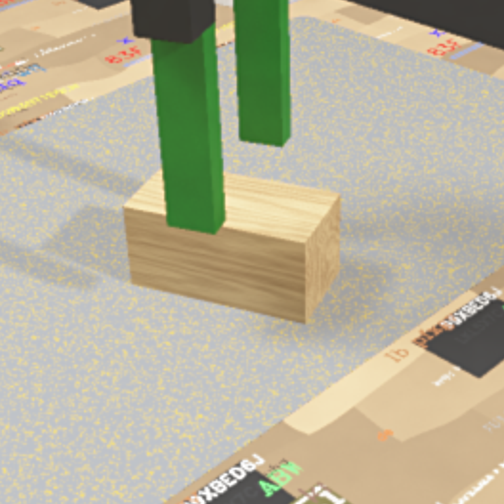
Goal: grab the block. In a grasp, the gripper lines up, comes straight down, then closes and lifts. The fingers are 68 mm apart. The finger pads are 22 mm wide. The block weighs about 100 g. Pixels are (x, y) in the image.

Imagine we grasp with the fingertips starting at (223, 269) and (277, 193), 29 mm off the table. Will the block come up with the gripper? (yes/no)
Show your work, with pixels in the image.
Way in: clear.
The fingers overlap it by 14 mm from their tips.
Width at the pads: 44 mm
Once gripped, the pads press on it head-on.
Weight: about 100 g
Center of mass: (234, 239), 9 mm horizontally from the middle of where it's gripped
The pads can hold that.
Answer: yes
